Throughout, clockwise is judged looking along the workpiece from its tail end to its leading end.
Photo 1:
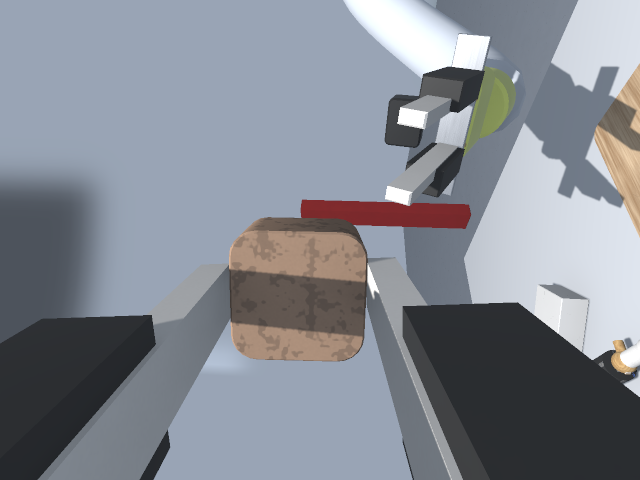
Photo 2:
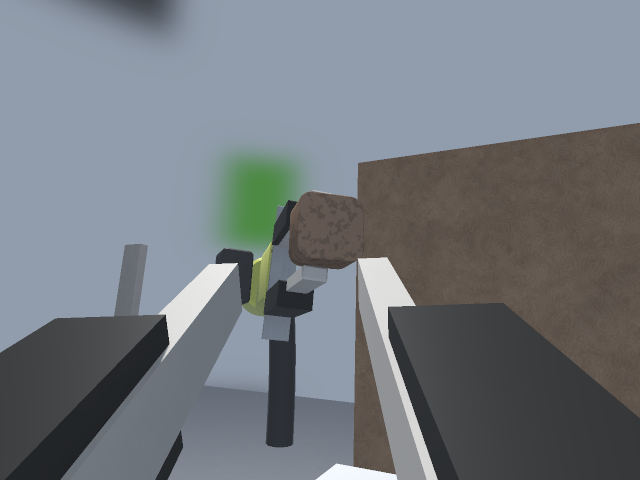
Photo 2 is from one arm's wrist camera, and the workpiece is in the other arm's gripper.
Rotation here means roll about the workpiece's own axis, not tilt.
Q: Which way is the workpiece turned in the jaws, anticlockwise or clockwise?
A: Clockwise
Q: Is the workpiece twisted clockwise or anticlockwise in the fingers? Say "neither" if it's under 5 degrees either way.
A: neither
